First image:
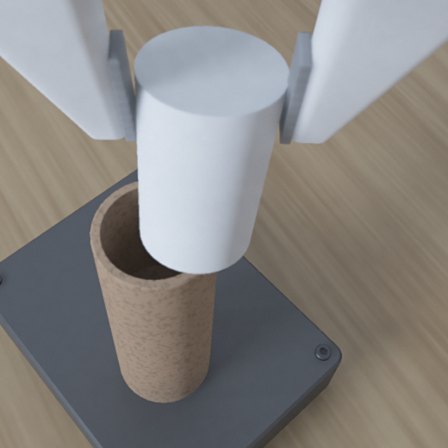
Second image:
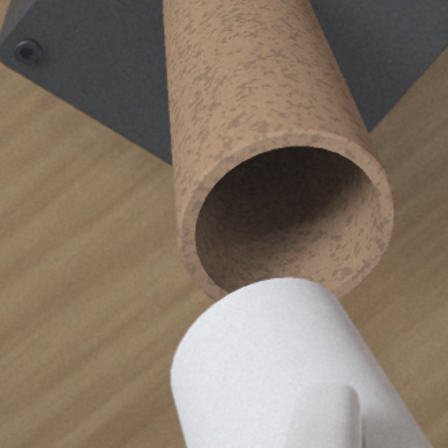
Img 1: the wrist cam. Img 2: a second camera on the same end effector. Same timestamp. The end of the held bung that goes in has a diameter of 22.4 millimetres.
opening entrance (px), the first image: (154, 230)
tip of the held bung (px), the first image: (195, 229)
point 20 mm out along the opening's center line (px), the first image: (150, 175)
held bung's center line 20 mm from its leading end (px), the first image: (203, 151)
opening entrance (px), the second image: (290, 228)
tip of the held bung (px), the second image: (262, 354)
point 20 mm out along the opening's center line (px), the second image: (318, 341)
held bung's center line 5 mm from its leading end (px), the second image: (276, 386)
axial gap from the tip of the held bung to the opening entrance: 10.7 mm
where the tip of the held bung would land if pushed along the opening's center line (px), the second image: (252, 294)
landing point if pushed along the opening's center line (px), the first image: (195, 256)

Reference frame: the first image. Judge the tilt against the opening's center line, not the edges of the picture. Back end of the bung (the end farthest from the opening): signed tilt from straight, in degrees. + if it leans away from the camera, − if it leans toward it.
10°

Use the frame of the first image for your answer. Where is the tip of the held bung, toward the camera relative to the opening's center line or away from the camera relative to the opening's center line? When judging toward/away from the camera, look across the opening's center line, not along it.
toward

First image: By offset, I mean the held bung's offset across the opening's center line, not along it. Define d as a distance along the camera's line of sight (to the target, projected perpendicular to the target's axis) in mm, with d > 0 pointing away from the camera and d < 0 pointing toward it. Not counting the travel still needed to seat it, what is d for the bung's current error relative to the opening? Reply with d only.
-6.5

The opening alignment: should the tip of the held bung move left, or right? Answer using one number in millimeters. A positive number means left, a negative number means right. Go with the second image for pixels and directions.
-6.2

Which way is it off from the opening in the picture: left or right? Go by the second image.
Left
